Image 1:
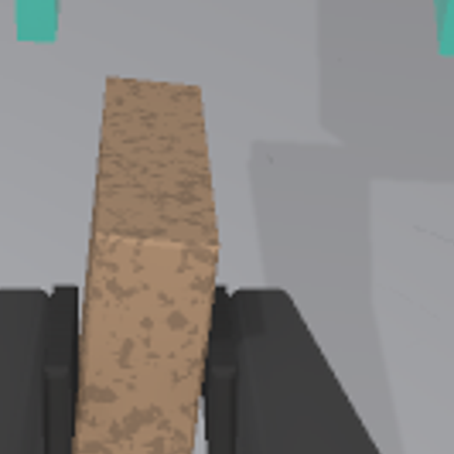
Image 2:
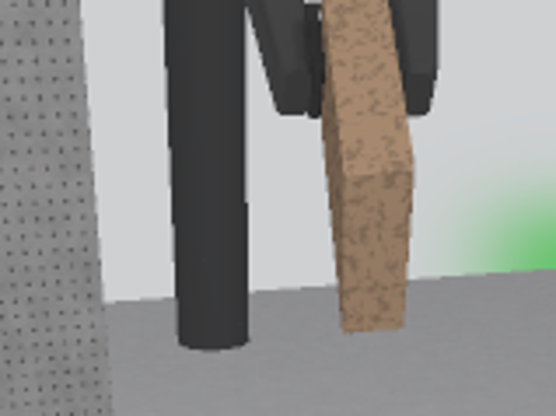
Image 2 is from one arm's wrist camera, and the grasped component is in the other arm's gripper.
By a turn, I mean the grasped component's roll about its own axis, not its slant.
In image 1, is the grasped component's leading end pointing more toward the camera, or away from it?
away
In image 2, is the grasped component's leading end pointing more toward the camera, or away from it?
toward
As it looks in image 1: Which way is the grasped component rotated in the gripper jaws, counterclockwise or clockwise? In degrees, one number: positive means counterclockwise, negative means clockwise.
-6
